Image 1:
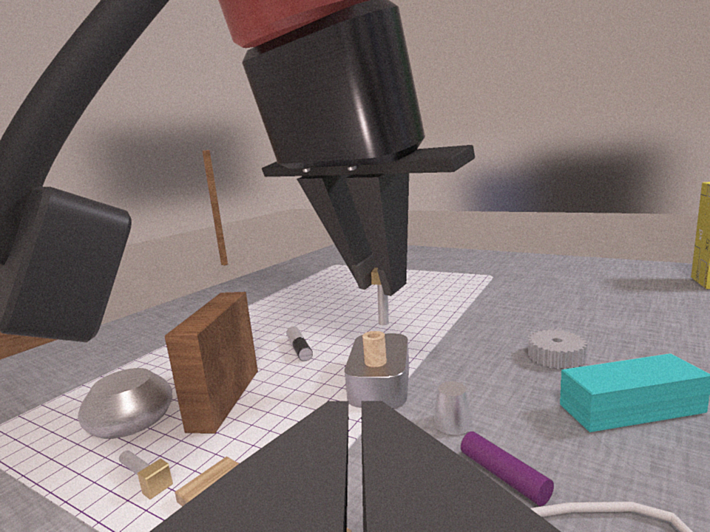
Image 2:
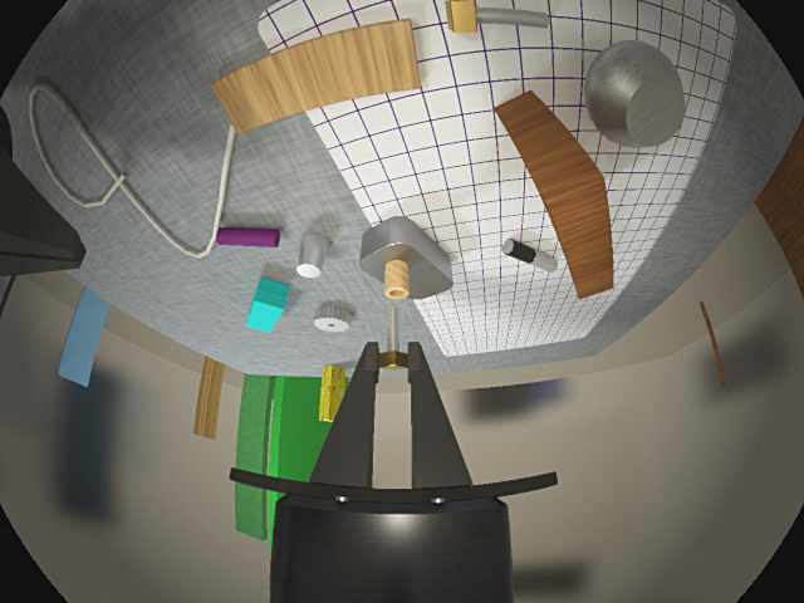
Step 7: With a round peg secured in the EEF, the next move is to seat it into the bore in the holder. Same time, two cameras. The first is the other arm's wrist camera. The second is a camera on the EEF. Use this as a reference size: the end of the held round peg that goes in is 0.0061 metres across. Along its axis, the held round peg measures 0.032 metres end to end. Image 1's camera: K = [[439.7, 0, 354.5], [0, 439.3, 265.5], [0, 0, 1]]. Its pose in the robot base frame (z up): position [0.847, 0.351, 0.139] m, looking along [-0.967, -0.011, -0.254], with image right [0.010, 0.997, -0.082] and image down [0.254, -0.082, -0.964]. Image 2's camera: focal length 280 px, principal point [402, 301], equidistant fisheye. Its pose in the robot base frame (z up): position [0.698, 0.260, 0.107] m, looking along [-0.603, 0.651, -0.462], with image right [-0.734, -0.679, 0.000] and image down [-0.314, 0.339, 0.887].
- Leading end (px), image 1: [383, 323]
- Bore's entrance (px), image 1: [373, 335]
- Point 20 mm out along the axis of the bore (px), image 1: [370, 302]
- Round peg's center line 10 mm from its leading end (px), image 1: [383, 306]
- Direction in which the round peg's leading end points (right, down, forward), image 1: [0.04, 0.98, 0.19]
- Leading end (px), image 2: [392, 308]
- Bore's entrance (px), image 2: [396, 293]
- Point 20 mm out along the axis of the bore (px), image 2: [396, 329]
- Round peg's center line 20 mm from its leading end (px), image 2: [393, 345]
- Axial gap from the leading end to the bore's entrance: 5.4 mm
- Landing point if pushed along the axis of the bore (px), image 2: [393, 299]
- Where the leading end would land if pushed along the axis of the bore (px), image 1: [384, 332]
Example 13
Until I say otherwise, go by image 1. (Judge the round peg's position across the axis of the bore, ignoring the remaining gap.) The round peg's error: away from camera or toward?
Away from the camera.
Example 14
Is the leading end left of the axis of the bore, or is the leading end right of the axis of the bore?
Right
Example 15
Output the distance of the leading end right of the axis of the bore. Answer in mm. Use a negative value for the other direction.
6.3
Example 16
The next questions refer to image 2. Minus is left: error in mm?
-1.9 mm
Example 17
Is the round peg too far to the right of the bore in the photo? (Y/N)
N
